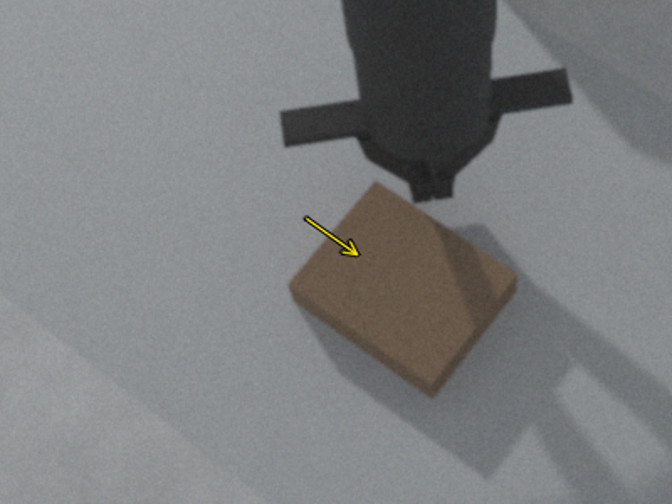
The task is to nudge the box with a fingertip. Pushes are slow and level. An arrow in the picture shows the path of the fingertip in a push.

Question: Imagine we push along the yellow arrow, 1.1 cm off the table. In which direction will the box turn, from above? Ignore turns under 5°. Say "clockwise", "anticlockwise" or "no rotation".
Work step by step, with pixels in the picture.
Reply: The push goes from (306, 218) to (357, 254).
In the picture, it goes mostly right.
The center of mass is at (403, 287).
The push's line passes through the center of mass.
Pushing right, through the center of mass, slides it with almost no turn.
Answer: no rotation
